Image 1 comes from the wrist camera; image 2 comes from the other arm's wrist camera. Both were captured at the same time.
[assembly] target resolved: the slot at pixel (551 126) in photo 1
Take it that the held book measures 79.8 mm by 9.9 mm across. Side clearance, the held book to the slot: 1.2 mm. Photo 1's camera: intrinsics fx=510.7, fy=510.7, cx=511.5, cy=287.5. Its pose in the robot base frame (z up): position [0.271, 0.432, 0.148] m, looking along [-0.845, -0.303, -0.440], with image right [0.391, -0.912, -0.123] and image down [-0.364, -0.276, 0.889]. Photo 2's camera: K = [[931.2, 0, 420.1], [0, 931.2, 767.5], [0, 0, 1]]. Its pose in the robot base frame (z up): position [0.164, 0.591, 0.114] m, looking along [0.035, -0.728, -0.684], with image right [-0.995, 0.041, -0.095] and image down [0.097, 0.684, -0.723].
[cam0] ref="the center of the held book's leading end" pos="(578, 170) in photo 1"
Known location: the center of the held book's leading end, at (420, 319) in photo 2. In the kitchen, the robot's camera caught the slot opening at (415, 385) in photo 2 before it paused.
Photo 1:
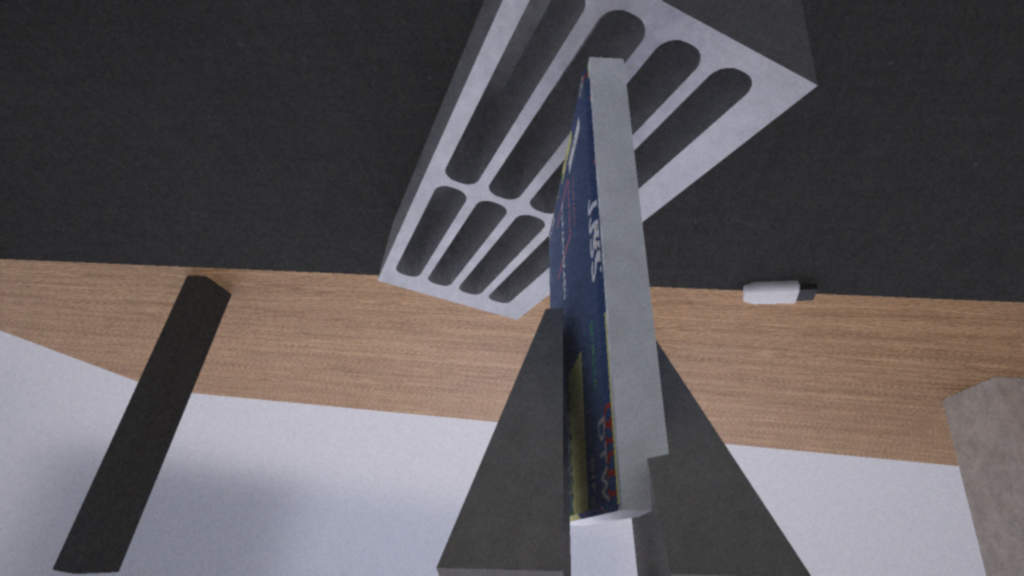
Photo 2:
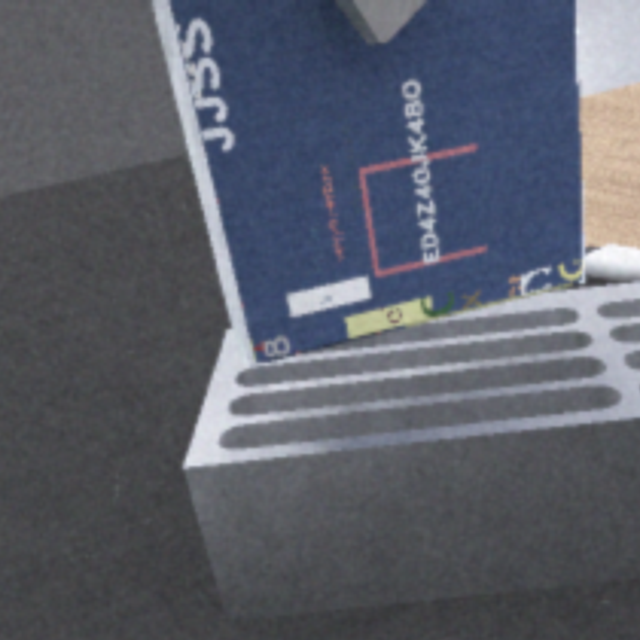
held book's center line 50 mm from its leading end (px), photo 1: (586, 324)
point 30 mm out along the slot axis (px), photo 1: (541, 209)
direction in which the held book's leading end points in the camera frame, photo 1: [0.02, -0.90, 0.44]
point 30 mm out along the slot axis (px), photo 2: (399, 230)
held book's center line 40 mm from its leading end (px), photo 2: (390, 95)
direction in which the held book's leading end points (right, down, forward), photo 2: [0.14, 0.78, 0.61]
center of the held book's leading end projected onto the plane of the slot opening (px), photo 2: (424, 365)
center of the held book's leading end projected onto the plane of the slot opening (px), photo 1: (580, 145)

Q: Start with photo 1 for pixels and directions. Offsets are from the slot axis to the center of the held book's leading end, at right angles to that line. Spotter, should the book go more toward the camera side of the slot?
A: Yes

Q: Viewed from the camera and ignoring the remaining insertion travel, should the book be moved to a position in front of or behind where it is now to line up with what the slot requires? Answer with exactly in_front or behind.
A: in_front

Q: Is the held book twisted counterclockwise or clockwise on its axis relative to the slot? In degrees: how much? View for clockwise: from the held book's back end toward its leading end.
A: counterclockwise, 21°

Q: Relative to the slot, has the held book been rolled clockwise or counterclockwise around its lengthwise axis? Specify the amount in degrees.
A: counterclockwise, 21°

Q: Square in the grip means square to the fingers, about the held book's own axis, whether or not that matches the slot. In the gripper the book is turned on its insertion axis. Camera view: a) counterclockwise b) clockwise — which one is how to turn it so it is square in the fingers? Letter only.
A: a

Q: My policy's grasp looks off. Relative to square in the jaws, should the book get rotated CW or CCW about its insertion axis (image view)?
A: CCW

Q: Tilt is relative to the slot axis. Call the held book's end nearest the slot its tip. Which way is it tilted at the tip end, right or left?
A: left

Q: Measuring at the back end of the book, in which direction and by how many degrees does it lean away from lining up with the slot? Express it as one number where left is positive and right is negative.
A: -6°
